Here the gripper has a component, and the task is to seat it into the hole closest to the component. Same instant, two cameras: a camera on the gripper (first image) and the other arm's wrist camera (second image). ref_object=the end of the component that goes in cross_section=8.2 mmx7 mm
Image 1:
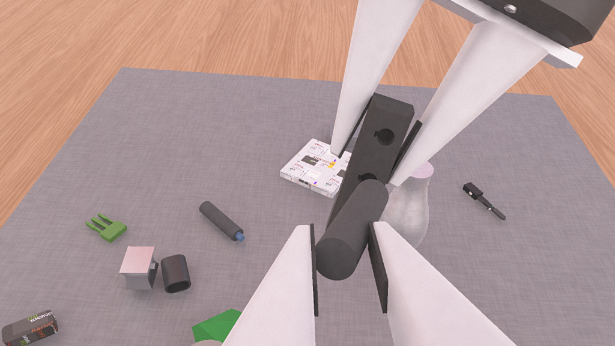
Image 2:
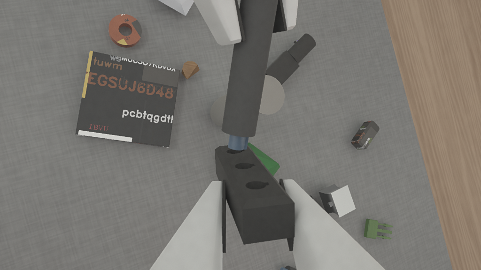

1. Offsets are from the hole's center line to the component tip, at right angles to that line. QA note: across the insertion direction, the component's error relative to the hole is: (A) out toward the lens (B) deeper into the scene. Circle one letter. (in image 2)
A
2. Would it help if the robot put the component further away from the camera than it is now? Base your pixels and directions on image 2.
Yes
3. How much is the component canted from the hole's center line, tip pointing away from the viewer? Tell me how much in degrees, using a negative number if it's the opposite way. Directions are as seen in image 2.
-2
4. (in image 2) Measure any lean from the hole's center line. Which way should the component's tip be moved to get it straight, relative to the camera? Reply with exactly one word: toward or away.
away
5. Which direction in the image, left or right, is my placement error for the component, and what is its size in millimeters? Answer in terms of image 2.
Left, 3.1 mm
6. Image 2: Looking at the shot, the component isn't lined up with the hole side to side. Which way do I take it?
Right
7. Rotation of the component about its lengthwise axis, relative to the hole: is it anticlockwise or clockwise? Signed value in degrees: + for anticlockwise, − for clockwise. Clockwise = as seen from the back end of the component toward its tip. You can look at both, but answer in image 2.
-3
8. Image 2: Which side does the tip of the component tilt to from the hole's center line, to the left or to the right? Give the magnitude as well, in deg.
left, 11°
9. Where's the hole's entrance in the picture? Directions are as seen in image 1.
(368, 180)
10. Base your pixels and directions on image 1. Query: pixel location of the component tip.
(374, 190)
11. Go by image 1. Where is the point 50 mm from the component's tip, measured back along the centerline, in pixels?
(345, 239)
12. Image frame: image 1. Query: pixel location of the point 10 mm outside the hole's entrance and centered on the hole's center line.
(367, 189)
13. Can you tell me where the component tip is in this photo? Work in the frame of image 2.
(235, 148)
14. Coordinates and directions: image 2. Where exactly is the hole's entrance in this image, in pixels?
(243, 165)
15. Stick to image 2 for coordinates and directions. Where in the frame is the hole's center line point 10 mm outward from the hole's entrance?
(242, 144)
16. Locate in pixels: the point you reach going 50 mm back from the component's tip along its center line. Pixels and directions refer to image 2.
(254, 29)
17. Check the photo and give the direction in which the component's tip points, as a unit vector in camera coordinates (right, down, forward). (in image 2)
[-0.15, 0.96, 0.22]
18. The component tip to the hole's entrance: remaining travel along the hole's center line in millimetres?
8.7 mm
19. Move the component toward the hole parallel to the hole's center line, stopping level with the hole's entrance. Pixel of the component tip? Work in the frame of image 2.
(236, 166)
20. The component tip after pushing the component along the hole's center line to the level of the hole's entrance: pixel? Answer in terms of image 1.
(375, 182)
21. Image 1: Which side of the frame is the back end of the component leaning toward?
Left
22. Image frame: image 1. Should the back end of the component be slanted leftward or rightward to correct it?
It should be slanted rightward.
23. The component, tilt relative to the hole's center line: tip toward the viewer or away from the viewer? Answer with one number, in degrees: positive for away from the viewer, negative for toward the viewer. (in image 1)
+3
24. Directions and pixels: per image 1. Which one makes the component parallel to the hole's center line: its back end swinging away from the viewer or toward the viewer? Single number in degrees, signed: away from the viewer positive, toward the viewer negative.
+3
